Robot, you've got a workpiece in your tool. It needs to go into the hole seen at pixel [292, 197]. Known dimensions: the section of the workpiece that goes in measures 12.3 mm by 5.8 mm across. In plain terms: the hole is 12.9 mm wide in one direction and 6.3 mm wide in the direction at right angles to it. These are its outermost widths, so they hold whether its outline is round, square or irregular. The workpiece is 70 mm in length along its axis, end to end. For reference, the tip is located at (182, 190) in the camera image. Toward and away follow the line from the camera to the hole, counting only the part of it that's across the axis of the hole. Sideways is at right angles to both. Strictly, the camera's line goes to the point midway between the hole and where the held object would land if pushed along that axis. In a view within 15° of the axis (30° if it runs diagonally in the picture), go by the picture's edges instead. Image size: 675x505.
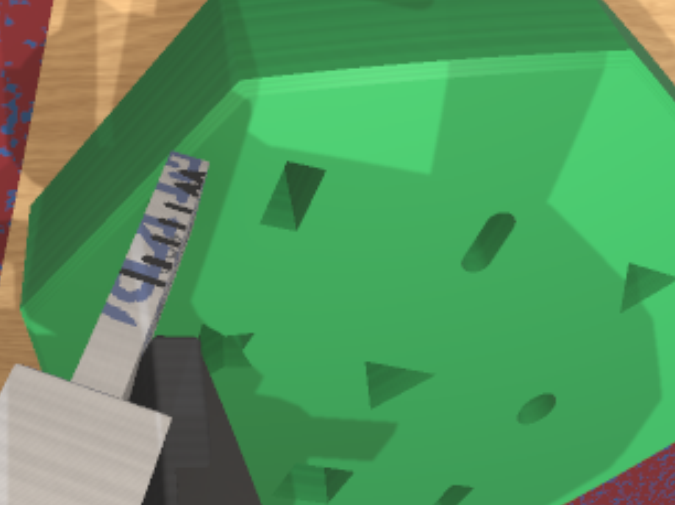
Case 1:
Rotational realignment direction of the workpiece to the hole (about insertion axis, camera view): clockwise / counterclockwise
clockwise
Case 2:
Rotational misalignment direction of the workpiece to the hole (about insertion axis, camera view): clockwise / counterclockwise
counterclockwise
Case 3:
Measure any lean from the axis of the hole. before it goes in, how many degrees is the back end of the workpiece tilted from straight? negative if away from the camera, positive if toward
+9°
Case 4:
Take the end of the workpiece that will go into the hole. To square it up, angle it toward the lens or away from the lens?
Toward the lens
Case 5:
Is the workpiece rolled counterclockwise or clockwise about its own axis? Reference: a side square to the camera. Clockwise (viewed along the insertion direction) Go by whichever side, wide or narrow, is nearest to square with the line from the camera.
Counterclockwise
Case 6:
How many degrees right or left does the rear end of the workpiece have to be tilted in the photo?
14° right.
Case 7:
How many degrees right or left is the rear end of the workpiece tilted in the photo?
14° left.
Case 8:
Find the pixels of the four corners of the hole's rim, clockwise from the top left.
(287, 161), (326, 169), (296, 231), (259, 223)
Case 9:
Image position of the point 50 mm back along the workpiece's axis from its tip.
(78, 445)
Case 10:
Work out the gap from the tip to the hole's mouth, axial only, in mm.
1.3 mm
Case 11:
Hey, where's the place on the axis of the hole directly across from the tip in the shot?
(293, 203)
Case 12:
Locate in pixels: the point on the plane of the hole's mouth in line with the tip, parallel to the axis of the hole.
(181, 184)
